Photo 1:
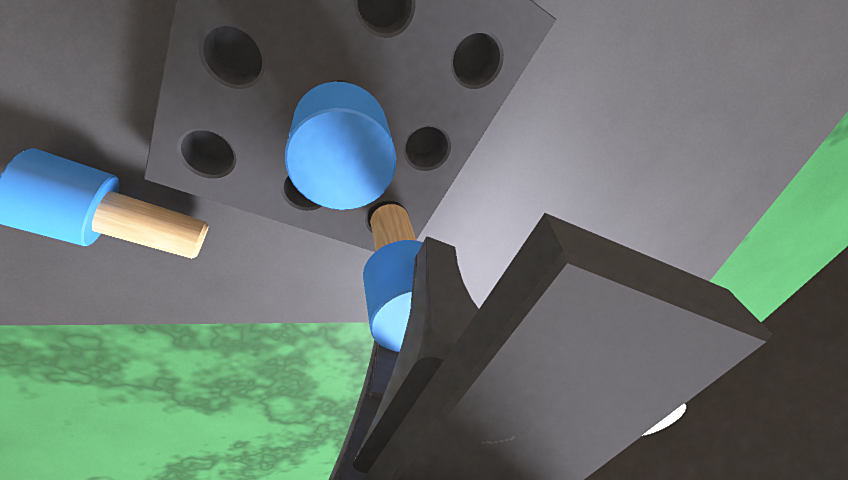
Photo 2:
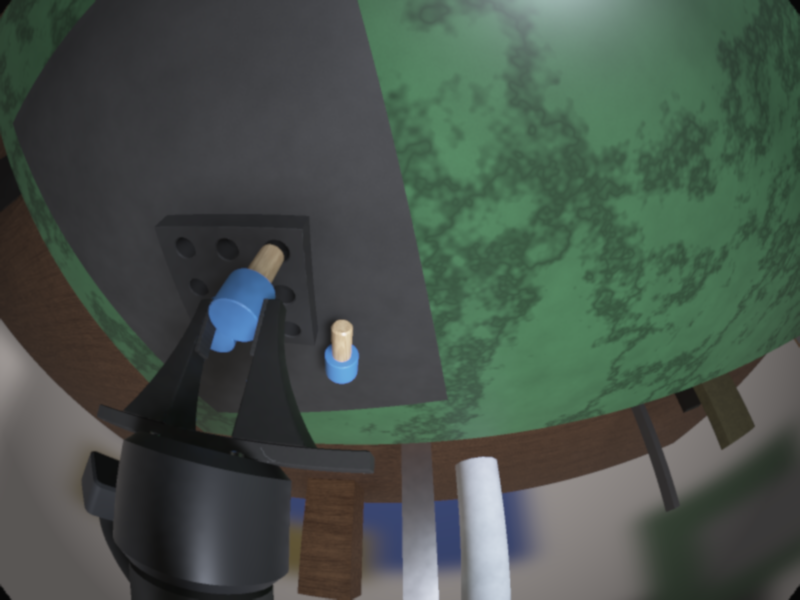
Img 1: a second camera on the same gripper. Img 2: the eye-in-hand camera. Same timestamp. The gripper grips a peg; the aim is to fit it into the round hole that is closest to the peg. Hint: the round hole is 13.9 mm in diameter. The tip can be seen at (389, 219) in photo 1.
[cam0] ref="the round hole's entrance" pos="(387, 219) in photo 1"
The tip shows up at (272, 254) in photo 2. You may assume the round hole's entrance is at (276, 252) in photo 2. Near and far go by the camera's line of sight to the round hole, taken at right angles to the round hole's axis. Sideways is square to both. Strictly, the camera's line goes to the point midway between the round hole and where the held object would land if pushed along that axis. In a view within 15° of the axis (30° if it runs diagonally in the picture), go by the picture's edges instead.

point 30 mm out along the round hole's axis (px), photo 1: (397, 275)
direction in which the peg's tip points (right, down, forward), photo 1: [-0.21, -0.59, 0.78]
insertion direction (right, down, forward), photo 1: [-0.18, -0.60, 0.78]
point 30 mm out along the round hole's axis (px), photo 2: (256, 290)
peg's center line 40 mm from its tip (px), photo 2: (241, 307)
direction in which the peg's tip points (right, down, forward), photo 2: [0.01, -0.65, 0.76]
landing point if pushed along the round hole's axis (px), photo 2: (273, 252)
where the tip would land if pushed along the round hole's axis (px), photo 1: (388, 216)
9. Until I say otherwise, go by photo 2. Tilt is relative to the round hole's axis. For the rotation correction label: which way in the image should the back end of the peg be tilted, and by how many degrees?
Right, 2°
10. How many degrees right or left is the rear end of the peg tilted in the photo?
2° left.
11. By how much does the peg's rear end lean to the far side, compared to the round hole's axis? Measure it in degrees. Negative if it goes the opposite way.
-1
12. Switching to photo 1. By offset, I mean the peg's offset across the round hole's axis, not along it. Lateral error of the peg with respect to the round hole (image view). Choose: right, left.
Right
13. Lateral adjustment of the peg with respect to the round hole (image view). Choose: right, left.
Left
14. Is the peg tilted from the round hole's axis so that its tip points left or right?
left
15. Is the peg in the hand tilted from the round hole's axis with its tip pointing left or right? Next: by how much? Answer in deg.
left, 2 degrees
